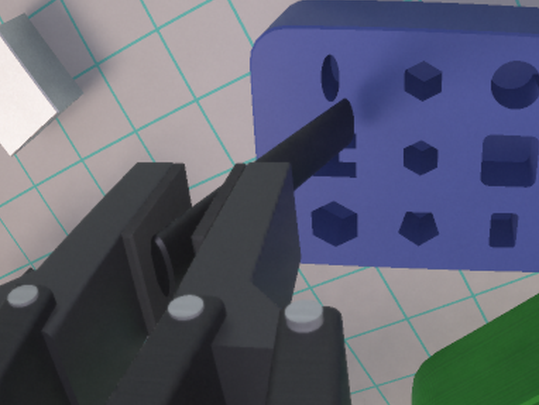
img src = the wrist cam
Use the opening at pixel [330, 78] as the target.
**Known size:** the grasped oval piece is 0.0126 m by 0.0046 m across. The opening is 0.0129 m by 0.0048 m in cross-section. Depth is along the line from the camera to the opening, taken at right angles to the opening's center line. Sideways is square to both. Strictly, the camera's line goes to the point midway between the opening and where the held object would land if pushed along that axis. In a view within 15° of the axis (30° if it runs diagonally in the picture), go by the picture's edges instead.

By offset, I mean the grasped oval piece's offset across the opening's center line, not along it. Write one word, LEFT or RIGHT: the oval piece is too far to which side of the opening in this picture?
RIGHT
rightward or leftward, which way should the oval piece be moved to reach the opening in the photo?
leftward
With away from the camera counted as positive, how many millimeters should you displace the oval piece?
-7.0 mm
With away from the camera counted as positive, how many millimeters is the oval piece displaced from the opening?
7.0 mm
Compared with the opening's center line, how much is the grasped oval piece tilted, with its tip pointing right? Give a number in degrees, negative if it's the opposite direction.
17
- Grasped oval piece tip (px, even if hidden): (347, 120)
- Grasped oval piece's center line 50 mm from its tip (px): (239, 205)
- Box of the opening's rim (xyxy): [321, 55, 339, 101]
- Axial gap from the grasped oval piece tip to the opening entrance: 4.9 mm
